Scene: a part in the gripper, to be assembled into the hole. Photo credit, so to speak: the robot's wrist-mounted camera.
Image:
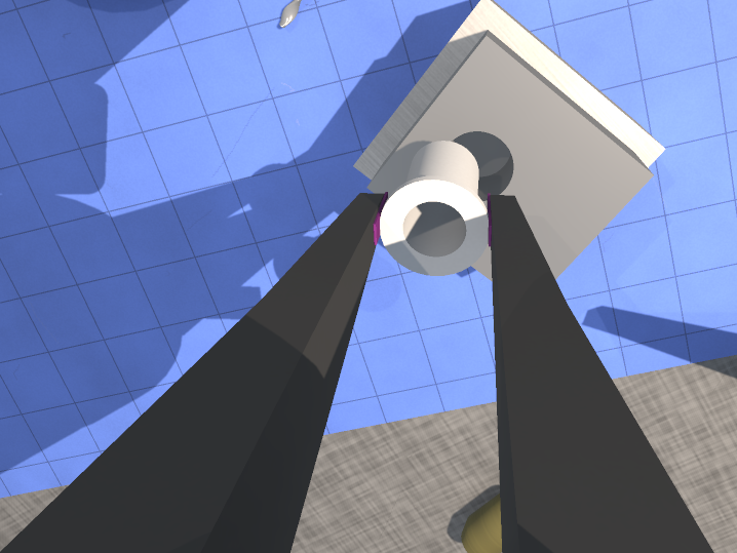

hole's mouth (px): (477, 167)
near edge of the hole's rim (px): (484, 132)
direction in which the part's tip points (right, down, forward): [0.04, -0.46, 0.89]
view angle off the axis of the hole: 15 degrees
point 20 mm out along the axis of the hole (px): (474, 188)
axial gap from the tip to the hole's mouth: 9.0 mm
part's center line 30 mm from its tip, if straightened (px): (433, 210)
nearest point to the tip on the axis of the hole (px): (476, 176)
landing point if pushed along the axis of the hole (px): (447, 164)
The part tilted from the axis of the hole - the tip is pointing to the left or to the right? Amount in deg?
left, 2 degrees
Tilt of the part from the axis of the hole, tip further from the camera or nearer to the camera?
nearer
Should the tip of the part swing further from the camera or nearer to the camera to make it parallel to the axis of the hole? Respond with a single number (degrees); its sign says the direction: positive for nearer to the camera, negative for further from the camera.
-9
